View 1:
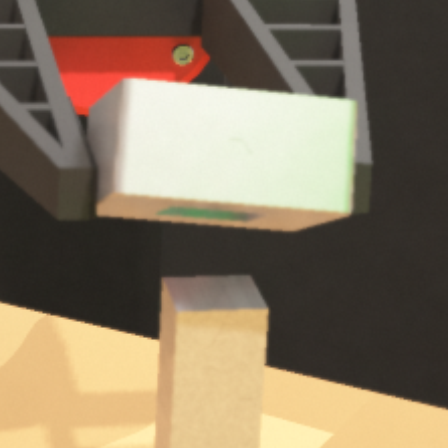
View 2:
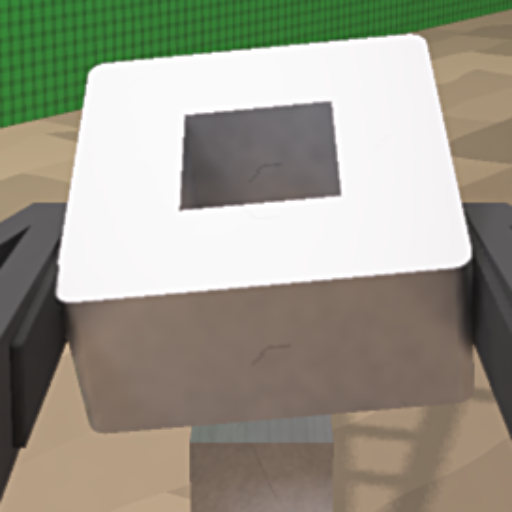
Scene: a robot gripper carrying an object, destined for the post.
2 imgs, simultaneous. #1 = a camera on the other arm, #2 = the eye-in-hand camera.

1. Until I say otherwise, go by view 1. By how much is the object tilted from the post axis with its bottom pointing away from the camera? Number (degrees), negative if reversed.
-24.8
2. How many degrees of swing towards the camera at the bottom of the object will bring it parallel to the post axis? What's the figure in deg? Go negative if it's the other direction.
-24.8
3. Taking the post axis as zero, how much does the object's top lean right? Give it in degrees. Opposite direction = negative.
1.0
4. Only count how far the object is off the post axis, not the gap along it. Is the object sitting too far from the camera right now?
No
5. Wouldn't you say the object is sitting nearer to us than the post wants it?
Yes
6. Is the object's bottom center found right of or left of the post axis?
left
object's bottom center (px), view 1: (210, 214)
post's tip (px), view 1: (214, 293)
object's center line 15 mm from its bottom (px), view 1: (217, 120)
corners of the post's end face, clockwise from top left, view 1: (162, 277), (249, 275), (268, 308), (177, 312)
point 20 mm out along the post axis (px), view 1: (221, 174)
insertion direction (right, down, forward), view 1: [-0.07, 0.98, 0.21]
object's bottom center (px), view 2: (276, 283)
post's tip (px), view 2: (261, 411)
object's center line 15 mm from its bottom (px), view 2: (261, 173)
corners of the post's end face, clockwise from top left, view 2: (197, 383), (327, 383), (333, 442), (189, 442)
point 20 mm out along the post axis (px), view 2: (261, 229)
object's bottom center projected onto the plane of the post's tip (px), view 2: (276, 407)
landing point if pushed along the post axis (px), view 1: (206, 295)
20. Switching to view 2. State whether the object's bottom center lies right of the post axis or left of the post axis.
right
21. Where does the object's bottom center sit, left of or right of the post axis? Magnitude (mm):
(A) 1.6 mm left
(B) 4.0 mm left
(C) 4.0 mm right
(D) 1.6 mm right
D
